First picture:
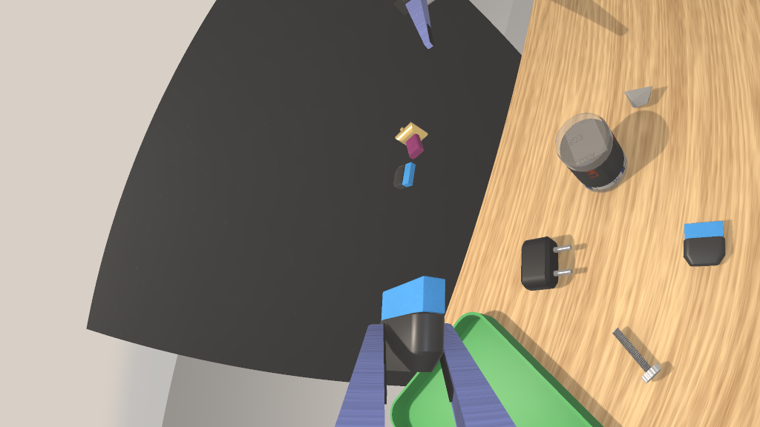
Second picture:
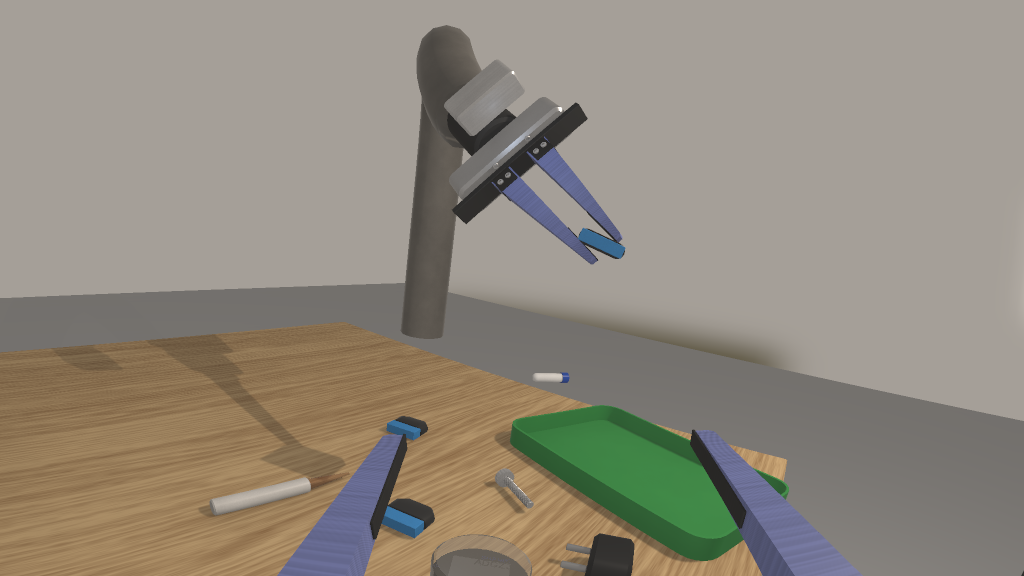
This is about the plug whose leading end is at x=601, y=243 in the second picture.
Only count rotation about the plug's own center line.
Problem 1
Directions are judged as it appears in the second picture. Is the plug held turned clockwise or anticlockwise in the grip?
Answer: anticlockwise
